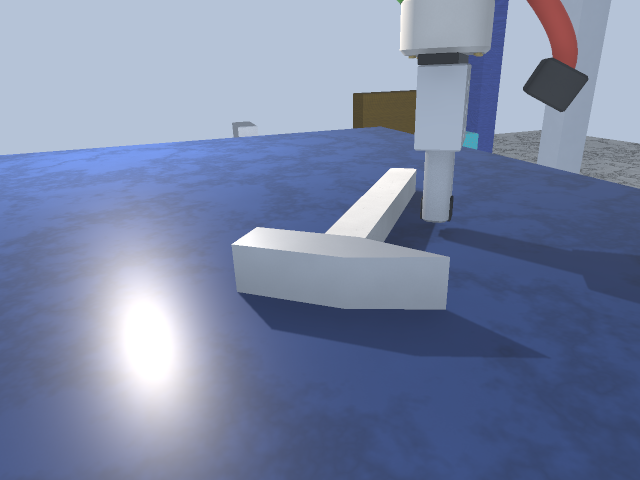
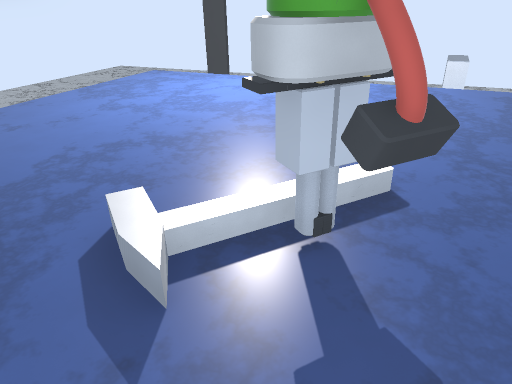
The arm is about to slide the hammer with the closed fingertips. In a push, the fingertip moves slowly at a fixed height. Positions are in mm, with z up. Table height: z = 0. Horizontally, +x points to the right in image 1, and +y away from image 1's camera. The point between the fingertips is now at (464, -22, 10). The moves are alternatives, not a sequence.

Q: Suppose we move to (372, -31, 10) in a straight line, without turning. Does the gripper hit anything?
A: Yes.

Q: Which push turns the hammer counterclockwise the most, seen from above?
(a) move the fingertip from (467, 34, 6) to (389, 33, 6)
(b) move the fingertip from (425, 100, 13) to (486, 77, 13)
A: (a)

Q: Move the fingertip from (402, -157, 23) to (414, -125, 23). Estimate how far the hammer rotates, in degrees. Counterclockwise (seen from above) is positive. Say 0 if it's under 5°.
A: 27

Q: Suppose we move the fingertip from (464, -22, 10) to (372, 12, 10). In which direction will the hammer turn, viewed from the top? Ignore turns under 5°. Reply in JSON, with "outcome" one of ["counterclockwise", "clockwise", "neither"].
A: {"outcome": "counterclockwise"}

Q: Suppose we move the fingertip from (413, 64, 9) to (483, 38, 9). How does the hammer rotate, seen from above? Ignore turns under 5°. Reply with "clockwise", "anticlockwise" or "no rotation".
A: clockwise

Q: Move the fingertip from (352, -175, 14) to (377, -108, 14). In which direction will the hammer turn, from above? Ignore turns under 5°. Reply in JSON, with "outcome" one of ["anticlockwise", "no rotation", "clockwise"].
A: {"outcome": "no rotation"}
